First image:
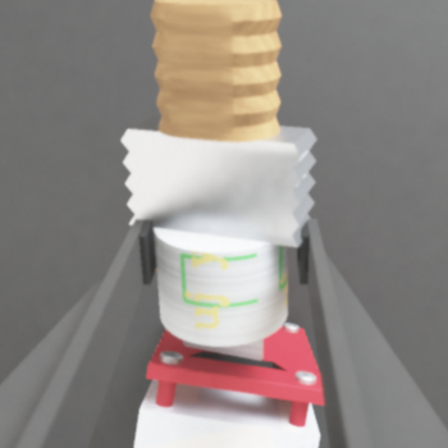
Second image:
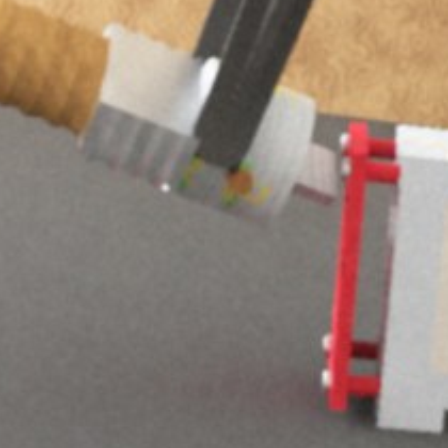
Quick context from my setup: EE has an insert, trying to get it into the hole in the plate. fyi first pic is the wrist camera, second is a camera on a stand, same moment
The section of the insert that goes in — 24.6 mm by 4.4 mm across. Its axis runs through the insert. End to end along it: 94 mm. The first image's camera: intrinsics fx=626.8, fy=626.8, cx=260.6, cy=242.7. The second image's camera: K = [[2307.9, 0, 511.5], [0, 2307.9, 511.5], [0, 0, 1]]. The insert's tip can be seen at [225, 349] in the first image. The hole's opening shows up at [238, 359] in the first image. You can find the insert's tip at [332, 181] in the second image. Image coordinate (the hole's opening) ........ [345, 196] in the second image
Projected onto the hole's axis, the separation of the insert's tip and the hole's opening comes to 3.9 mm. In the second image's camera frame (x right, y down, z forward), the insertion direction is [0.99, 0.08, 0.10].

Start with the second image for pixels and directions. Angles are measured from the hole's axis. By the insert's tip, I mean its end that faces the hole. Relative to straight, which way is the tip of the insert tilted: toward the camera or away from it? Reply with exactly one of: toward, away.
away
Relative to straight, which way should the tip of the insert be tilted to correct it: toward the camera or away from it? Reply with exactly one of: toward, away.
toward
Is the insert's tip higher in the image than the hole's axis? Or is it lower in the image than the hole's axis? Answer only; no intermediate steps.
Higher
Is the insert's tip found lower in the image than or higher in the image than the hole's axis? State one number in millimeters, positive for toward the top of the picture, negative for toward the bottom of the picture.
+3
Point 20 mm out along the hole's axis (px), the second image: [268, 188]
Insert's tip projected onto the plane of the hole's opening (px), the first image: [223, 361]
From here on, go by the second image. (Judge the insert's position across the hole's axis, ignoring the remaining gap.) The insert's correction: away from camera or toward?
Away from the camera.
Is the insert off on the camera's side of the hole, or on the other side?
the camera's side
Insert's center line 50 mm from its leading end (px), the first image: [220, 186]
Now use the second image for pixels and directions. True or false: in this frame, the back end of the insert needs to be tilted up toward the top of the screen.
False
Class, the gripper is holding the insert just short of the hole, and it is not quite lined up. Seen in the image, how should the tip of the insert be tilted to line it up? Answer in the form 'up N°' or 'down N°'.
up 16°
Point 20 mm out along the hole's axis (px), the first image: [249, 294]
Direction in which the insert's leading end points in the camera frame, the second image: [0.89, 0.32, 0.34]
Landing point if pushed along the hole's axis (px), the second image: [347, 183]
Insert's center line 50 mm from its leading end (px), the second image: [150, 108]
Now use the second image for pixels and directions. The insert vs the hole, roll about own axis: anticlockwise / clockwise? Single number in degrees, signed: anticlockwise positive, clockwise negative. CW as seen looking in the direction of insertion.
-18
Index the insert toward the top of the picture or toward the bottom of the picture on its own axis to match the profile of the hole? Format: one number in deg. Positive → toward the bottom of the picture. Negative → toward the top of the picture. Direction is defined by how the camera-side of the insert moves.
-18
